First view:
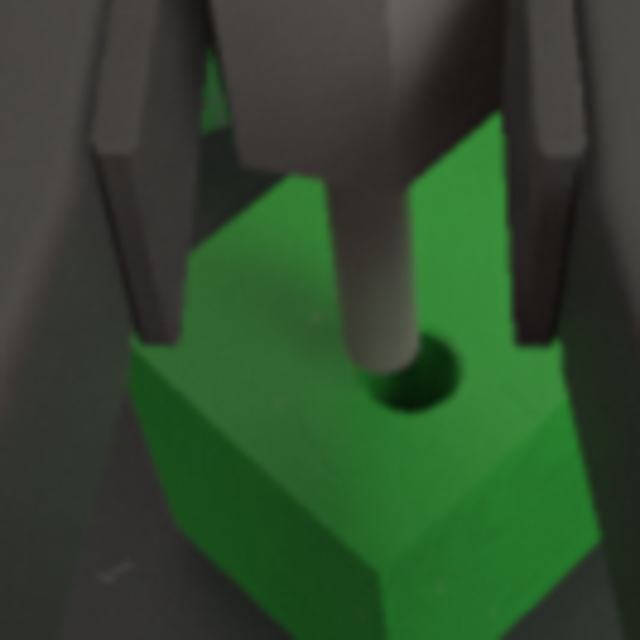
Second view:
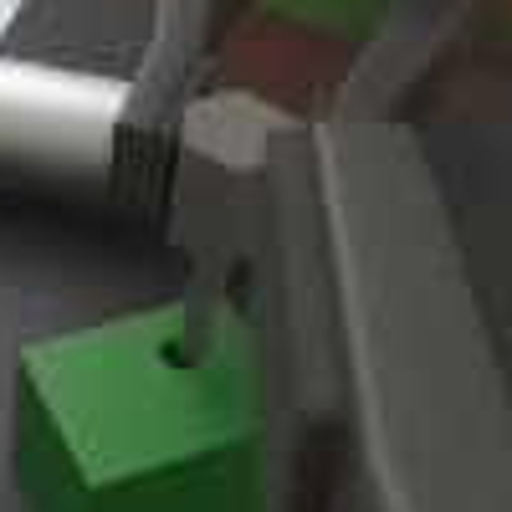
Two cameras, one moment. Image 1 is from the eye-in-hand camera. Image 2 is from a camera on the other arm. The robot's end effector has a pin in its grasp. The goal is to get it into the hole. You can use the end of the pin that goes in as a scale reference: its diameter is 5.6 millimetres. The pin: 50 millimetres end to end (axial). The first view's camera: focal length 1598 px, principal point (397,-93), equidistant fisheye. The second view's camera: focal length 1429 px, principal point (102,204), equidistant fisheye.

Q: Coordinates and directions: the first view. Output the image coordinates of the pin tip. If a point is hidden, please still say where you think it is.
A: (381,342)
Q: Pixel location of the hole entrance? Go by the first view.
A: (410,368)
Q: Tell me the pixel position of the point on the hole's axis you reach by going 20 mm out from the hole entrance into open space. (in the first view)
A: (400,209)
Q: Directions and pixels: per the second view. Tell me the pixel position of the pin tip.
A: (193,348)
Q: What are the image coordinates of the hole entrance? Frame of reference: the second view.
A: (180,352)
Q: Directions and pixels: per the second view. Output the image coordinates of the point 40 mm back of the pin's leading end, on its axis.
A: (229,176)
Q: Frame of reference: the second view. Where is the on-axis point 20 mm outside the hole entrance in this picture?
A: (197,273)
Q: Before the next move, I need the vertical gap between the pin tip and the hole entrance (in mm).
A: 3 mm
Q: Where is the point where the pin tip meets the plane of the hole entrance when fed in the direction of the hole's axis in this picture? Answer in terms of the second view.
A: (191,358)
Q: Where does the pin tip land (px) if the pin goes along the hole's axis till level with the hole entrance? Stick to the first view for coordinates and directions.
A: (382,362)
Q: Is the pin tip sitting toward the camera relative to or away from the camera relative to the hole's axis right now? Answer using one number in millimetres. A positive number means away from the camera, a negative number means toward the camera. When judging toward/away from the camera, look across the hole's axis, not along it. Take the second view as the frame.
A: -1
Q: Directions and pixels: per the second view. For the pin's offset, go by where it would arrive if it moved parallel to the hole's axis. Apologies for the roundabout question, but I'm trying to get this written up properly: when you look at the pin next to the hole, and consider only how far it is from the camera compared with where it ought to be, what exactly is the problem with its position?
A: It's too close to the camera
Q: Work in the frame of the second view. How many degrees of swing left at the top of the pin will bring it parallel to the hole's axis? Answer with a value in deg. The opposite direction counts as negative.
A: 0
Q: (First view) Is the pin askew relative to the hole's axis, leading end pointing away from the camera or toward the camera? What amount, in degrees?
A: 0°
